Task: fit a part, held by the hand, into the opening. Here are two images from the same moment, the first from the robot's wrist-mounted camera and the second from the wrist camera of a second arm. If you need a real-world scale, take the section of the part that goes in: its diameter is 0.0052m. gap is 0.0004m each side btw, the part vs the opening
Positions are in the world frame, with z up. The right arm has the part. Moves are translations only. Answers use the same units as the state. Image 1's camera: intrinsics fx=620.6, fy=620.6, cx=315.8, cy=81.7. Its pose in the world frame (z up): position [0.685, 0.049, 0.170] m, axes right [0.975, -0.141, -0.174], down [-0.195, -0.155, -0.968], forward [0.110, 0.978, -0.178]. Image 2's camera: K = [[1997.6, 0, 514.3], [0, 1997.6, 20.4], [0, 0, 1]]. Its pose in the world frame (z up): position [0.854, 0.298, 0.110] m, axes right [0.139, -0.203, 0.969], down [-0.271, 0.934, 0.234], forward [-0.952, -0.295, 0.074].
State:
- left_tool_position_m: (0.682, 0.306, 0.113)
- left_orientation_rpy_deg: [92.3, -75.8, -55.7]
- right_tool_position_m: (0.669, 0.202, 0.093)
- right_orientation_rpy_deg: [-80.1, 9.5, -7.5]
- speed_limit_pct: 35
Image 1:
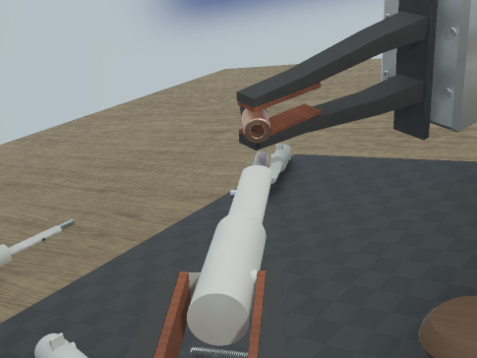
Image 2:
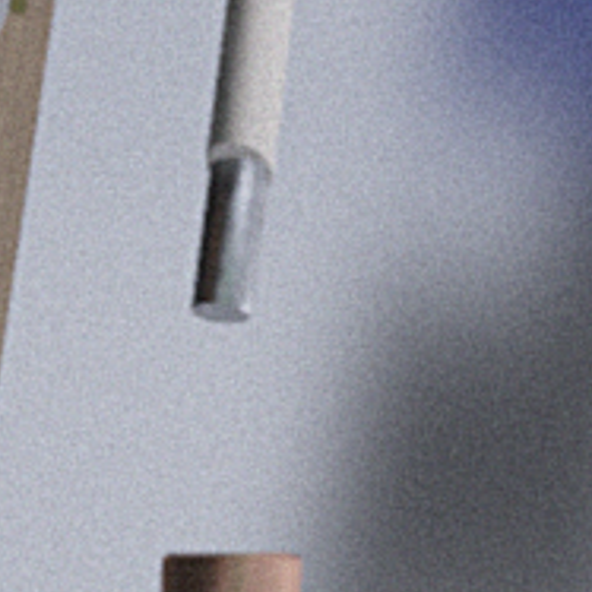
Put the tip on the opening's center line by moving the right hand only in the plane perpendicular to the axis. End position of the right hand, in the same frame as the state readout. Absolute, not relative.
(0.669, 0.202, 0.095)
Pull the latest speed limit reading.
35%
